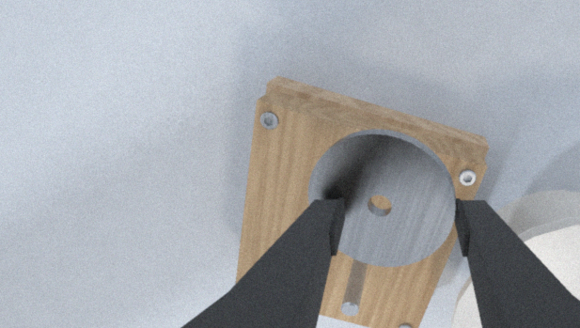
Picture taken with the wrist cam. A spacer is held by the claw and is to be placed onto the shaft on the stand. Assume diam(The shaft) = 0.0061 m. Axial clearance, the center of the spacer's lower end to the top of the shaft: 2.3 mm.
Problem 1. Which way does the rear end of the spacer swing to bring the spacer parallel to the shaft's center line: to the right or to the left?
Right
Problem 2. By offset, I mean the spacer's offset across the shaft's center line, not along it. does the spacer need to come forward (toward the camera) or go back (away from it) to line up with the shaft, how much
back, 45 mm
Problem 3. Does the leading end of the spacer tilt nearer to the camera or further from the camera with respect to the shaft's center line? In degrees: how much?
1.6° nearer
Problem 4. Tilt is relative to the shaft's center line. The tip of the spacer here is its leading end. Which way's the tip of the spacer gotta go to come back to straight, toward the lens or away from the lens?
Away
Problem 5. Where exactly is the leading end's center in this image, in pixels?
[382, 198]
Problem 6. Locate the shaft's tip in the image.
[349, 310]
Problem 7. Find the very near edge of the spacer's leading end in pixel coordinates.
[397, 131]
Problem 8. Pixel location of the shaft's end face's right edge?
[356, 312]
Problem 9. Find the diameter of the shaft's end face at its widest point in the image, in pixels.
14
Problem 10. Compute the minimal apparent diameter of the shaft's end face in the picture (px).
11
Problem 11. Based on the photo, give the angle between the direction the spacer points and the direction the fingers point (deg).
9.4
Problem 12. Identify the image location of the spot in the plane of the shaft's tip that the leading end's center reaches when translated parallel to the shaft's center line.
[383, 194]
